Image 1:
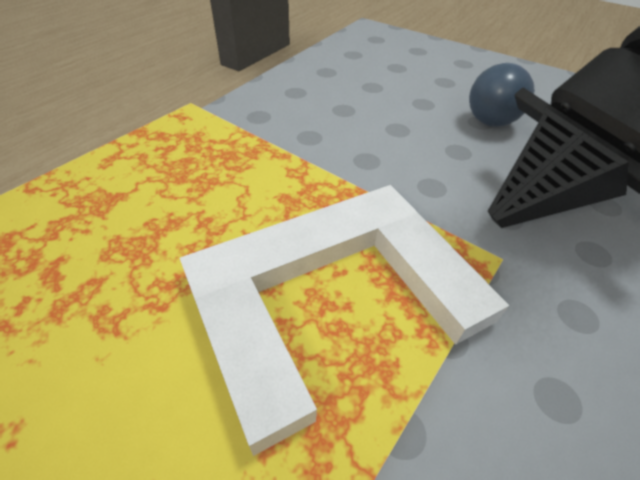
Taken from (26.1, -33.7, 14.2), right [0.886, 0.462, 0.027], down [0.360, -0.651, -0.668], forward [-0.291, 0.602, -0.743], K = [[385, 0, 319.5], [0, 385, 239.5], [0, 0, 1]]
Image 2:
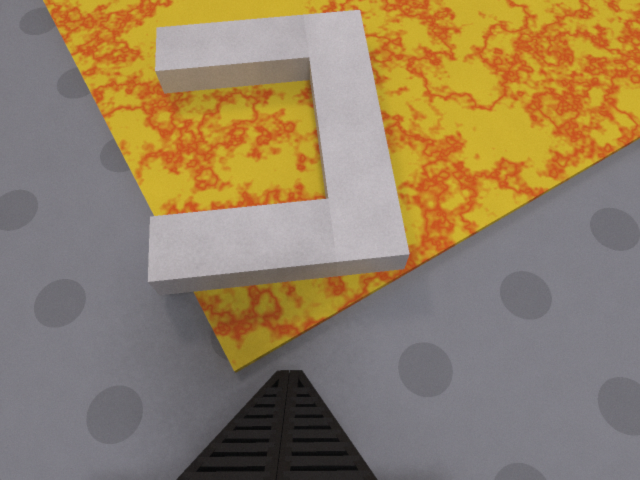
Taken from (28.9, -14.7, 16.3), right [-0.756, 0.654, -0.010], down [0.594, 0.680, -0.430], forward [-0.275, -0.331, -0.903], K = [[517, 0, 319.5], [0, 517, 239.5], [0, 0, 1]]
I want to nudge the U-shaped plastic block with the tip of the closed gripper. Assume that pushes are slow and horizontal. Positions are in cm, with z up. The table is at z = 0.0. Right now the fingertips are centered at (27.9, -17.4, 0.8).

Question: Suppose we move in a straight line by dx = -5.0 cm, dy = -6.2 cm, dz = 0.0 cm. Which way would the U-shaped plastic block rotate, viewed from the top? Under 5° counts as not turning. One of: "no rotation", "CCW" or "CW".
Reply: no rotation

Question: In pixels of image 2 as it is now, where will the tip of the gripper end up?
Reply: (288, 159)

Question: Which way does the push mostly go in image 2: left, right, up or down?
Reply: up

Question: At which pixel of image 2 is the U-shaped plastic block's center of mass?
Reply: (292, 135)

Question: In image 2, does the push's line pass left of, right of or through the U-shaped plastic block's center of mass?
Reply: Through it

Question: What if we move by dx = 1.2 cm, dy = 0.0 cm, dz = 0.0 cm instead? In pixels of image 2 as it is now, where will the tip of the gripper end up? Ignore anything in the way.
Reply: (258, 412)

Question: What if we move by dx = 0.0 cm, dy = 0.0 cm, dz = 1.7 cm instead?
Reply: (286, 372)
